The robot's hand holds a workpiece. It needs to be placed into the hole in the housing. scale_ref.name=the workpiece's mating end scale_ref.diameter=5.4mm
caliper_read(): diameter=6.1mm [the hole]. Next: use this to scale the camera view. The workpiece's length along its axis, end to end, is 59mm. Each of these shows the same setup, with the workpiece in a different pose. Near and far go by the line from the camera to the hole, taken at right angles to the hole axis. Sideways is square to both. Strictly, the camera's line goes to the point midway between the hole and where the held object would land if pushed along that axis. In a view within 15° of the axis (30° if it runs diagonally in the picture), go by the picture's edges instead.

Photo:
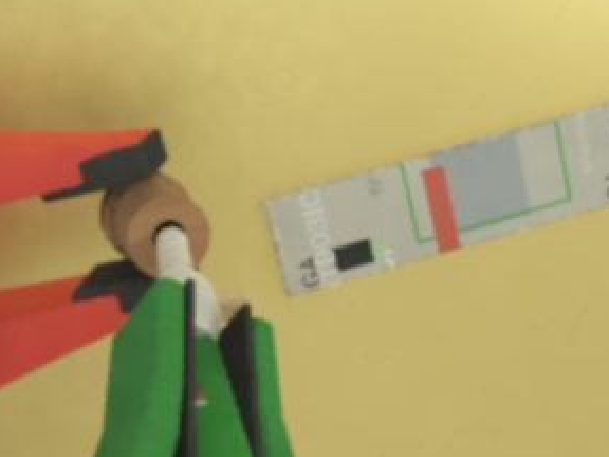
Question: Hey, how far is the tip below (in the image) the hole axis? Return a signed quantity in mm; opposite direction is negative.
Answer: +0.3

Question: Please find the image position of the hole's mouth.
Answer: (169, 237)

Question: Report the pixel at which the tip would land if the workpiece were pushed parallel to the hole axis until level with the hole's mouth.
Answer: (168, 238)

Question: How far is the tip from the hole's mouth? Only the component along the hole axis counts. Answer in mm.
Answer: 1.7 mm

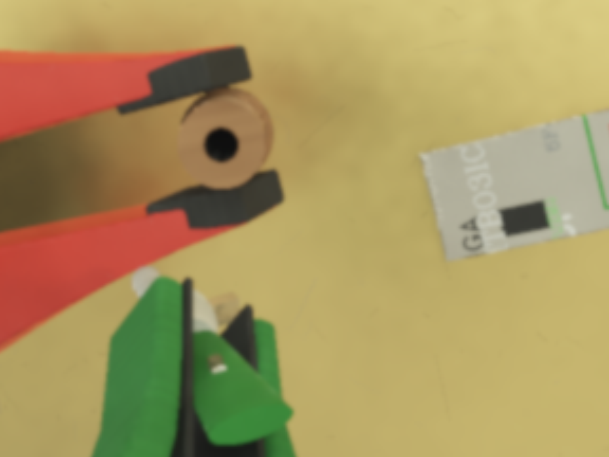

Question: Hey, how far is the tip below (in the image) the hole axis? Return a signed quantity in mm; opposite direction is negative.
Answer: +23.9

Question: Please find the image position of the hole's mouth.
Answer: (221, 144)

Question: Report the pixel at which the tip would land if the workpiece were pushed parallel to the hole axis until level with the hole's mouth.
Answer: (147, 279)

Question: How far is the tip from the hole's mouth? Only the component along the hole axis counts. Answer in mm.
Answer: Hard to tell from nearly end-on: about 0 to 8 mm. A side view would settle it.

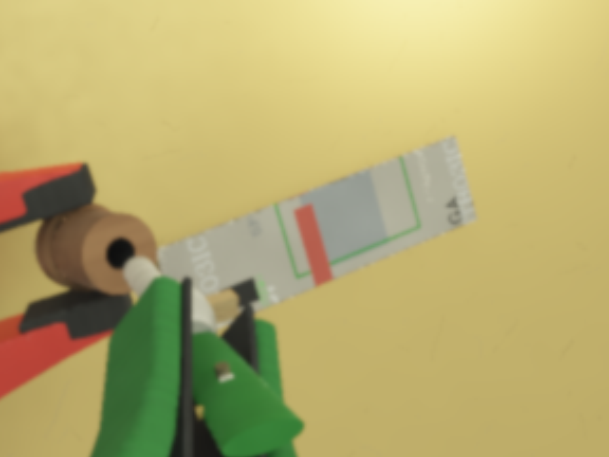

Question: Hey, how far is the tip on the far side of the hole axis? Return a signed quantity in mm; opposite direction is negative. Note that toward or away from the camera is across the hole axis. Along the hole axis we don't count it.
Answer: -0.4

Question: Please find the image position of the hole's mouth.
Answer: (120, 253)

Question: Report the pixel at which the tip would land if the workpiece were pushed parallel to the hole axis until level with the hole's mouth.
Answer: (115, 265)

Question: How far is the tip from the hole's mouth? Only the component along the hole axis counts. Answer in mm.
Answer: 9.9 mm

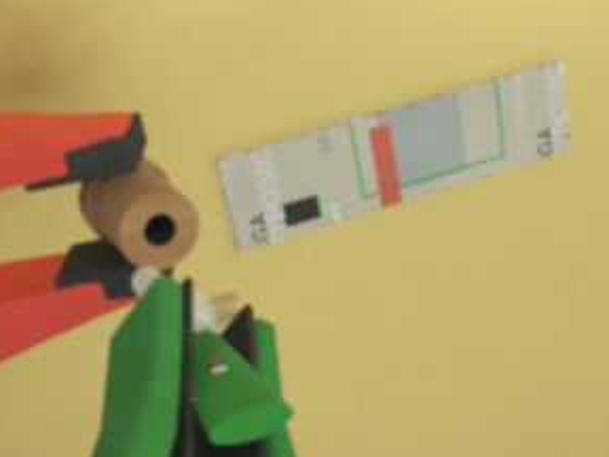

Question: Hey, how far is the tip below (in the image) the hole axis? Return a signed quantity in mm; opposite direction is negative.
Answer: +7.9

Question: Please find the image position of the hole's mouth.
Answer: (160, 230)

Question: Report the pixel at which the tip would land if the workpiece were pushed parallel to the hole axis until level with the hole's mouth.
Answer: (141, 274)

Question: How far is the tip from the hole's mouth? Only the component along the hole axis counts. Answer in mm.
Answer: 2.9 mm

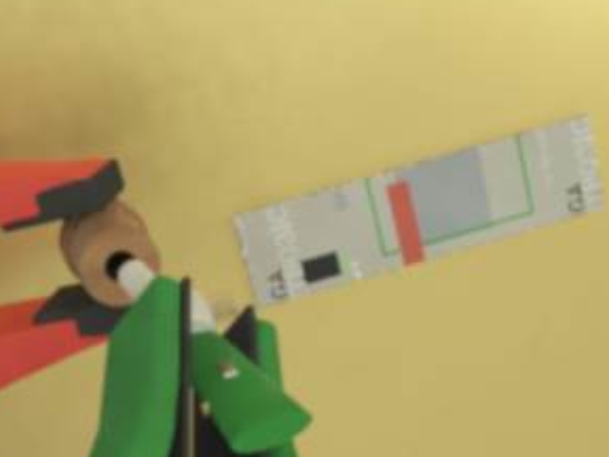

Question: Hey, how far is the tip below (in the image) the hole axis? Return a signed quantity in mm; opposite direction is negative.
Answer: -1.0

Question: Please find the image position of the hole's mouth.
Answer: (120, 266)

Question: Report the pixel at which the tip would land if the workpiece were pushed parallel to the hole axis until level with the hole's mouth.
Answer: (123, 261)

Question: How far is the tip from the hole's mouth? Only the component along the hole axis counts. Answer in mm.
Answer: 9.7 mm

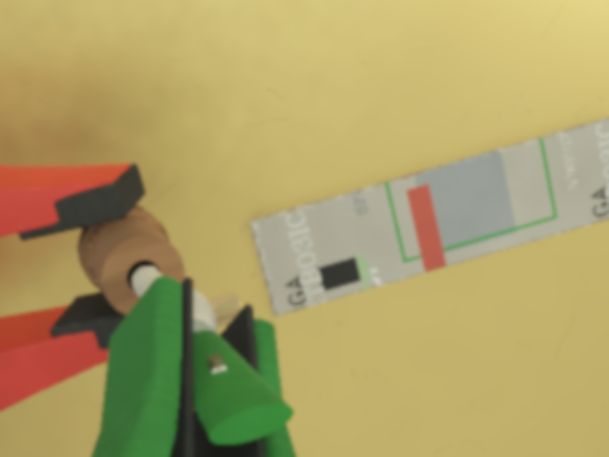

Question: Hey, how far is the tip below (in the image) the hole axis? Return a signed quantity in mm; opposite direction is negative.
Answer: 0.0

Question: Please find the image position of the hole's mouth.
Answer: (143, 276)

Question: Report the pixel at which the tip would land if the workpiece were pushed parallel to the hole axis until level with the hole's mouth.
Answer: (143, 276)

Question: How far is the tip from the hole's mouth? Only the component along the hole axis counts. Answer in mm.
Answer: 2.4 mm

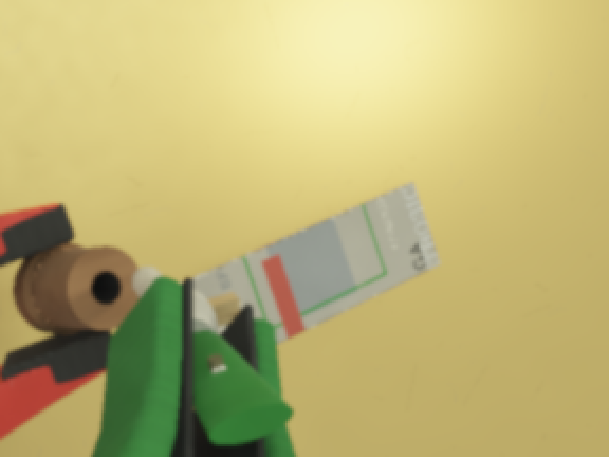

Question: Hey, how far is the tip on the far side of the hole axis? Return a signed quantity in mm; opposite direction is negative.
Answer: +4.1

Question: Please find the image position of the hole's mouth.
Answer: (106, 287)

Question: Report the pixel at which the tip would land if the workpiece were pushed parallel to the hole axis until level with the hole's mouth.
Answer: (126, 281)

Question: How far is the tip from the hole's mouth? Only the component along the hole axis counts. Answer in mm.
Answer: 7.6 mm

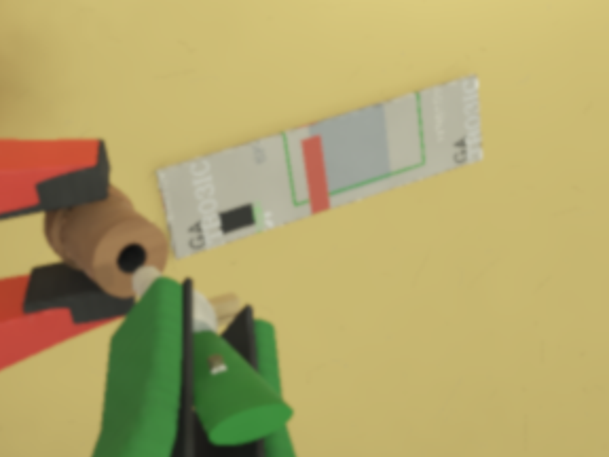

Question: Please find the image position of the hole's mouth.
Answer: (131, 258)

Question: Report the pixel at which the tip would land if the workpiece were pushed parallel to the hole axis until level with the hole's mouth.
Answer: (128, 265)

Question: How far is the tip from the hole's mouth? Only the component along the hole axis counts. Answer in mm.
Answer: 7.6 mm
